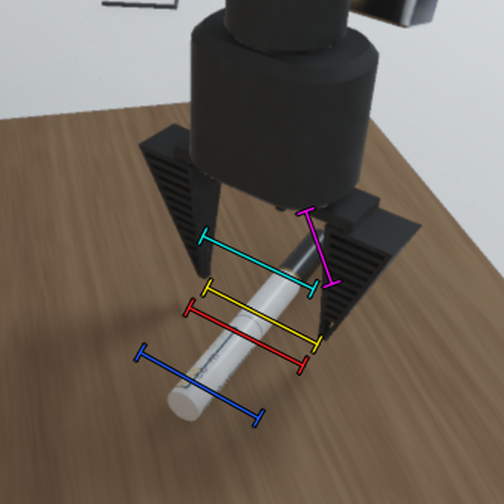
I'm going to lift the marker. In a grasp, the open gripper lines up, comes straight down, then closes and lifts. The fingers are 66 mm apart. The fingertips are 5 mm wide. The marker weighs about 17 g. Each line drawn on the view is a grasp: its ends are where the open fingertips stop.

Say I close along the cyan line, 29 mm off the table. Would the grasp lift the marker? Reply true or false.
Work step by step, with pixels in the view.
Open fingertips: [202, 236] and [313, 289]
Way in: clear.
Between the pads: nothing. They close 13 mm short of it.
Answer: false
